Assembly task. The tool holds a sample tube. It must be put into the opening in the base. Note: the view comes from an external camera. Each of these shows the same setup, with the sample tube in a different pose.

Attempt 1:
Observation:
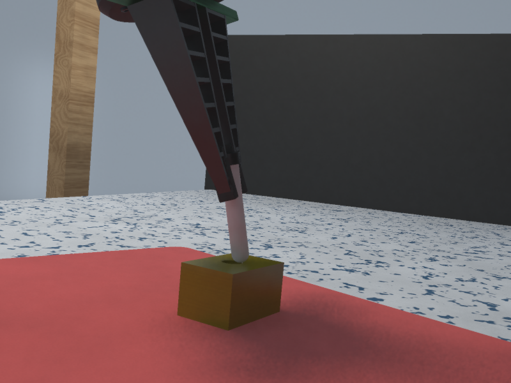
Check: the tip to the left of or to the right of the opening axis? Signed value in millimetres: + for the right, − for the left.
+4.8

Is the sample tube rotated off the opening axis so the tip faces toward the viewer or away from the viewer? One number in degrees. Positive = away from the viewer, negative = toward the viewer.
+4

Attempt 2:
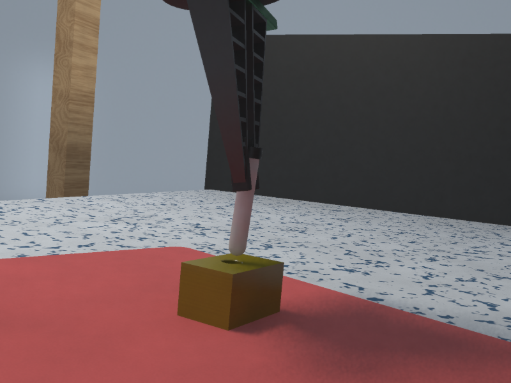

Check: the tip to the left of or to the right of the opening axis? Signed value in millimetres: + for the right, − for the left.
+1.9

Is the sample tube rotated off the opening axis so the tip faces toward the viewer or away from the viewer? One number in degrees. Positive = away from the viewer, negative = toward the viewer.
+1

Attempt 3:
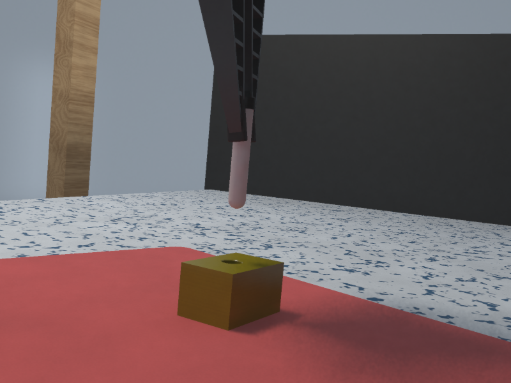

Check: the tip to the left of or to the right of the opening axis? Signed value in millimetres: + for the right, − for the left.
0.0

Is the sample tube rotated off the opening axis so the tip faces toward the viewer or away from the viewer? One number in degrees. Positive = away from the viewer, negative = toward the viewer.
0
